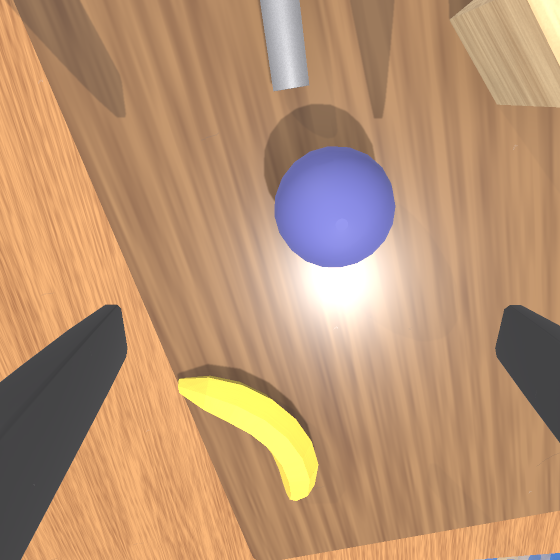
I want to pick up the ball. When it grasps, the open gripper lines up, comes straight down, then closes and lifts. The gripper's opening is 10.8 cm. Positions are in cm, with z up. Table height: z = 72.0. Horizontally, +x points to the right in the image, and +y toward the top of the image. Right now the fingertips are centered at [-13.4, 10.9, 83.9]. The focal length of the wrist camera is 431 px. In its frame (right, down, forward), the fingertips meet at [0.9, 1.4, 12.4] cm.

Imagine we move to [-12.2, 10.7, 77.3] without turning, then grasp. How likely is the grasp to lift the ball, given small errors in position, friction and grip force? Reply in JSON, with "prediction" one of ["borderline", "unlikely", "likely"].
{"prediction": "unlikely"}
